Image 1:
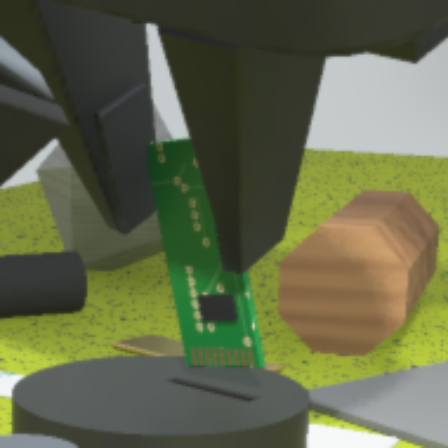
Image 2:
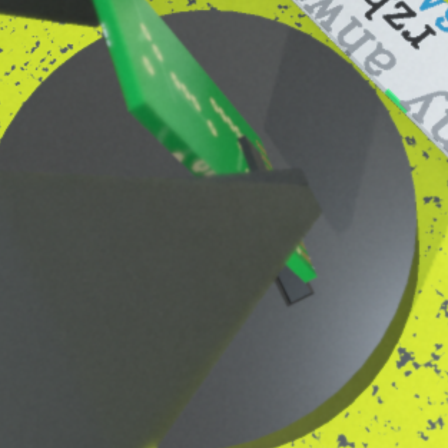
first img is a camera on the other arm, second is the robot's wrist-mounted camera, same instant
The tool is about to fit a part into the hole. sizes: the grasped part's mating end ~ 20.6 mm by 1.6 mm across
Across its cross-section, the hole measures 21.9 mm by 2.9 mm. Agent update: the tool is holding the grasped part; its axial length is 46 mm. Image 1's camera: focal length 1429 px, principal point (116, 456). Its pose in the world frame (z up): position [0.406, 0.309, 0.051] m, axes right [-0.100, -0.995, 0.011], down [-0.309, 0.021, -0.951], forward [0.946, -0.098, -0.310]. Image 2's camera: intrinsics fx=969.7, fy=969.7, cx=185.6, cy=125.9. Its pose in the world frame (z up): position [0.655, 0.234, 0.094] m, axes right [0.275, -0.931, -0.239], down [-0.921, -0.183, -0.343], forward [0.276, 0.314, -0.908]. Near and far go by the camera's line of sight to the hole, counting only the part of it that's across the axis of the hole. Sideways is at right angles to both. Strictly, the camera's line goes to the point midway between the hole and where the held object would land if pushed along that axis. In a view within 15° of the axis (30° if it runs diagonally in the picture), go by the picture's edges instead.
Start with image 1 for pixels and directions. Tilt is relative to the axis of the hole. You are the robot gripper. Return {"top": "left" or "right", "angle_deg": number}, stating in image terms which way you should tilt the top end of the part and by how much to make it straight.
{"top": "right", "angle_deg": 13}

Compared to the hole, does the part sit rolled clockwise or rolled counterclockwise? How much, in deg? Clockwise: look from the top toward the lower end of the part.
4 degrees clockwise

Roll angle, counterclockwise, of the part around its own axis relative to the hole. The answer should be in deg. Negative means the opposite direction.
-4

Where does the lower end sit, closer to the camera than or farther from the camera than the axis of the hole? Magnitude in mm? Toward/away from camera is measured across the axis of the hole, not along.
1.8 mm farther

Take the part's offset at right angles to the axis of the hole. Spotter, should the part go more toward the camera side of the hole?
Yes

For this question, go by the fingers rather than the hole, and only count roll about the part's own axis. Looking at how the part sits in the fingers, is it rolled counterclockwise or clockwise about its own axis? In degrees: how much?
3 degrees clockwise

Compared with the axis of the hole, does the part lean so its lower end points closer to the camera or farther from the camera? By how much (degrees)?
2 degrees closer

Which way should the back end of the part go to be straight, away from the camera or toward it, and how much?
Toward the camera, 2 degrees.
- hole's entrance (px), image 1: (210, 388)
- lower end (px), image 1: (225, 366)
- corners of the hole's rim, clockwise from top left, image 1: (164, 380), (174, 377), (257, 398), (248, 400)
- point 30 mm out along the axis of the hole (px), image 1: (215, 240)
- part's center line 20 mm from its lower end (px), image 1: (206, 269)
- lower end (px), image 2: (282, 208)
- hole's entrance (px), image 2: (261, 220)
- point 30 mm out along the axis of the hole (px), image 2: (210, 144)
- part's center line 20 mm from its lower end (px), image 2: (220, 139)
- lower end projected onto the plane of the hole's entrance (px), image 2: (287, 217)
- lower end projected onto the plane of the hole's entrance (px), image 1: (224, 387)
